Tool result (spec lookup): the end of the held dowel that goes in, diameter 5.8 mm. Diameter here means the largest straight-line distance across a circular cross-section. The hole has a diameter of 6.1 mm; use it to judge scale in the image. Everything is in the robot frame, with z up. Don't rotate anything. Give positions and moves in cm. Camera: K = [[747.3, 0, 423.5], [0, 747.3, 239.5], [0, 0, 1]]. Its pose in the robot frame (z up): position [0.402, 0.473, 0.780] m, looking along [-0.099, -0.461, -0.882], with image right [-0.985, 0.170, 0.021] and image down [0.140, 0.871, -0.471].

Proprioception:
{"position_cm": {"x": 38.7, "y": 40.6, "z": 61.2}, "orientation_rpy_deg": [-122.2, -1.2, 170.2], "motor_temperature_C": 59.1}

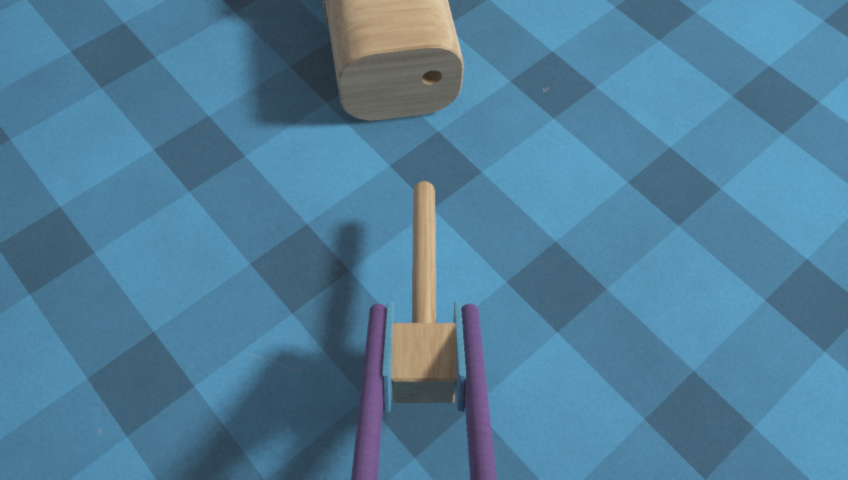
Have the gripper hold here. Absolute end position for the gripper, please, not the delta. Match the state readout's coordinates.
{"x": 38.7, "y": 40.6, "z": 61.2}
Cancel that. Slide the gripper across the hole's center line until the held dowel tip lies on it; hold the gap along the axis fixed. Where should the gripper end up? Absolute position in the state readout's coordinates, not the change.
{"x": 37.8, "y": 40.6, "z": 61.1}
